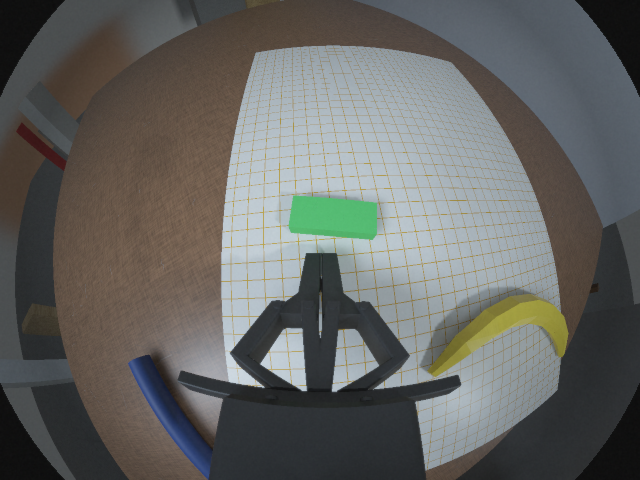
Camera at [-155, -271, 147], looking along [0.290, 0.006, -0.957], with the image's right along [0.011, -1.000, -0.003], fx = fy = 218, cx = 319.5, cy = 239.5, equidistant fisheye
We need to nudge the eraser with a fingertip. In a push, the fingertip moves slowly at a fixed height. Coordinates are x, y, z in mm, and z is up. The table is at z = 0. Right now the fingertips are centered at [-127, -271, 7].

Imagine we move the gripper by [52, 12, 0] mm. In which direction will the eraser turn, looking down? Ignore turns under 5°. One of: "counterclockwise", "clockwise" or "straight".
clockwise

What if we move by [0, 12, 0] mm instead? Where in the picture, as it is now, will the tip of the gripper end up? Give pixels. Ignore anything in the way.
[302, 261]

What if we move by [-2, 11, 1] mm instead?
[303, 263]

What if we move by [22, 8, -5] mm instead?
[310, 231]

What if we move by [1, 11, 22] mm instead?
[300, 251]
